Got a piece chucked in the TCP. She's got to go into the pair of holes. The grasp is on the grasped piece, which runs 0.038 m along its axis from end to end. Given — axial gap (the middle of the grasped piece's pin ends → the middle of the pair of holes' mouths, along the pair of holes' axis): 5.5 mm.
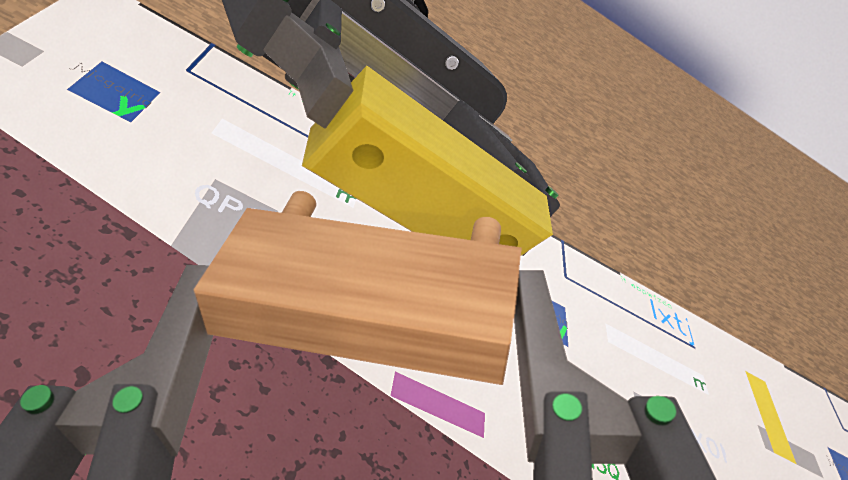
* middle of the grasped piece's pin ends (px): x=394, y=212
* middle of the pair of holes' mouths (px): x=440, y=203
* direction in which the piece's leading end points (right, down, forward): [0.19, -0.64, 0.74]
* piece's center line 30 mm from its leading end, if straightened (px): x=386, y=319
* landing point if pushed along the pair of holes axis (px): x=395, y=196

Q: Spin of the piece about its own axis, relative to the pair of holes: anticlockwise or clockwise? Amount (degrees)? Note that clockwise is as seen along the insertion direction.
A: anticlockwise, 40 degrees

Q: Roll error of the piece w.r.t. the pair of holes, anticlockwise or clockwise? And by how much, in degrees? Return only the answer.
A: anticlockwise, 40 degrees

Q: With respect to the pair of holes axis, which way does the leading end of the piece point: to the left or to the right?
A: right

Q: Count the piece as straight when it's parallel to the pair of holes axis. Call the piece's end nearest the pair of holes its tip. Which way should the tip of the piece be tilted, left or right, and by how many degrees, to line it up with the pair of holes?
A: Left, 10 degrees

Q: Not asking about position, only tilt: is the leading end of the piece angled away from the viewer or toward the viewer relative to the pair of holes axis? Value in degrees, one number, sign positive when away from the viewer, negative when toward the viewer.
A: 6

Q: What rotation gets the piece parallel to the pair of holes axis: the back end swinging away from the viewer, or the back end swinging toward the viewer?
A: away

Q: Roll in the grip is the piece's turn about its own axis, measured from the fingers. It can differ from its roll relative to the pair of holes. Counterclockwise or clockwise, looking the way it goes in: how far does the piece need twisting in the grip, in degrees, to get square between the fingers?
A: counterclockwise, 2 degrees

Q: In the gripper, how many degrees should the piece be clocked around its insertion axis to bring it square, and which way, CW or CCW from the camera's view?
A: 2° CCW

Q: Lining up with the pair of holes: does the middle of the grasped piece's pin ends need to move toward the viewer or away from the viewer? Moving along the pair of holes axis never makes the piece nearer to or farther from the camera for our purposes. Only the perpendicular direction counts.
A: away

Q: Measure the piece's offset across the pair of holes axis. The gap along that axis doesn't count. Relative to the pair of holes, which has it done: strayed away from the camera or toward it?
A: toward
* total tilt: 12 degrees
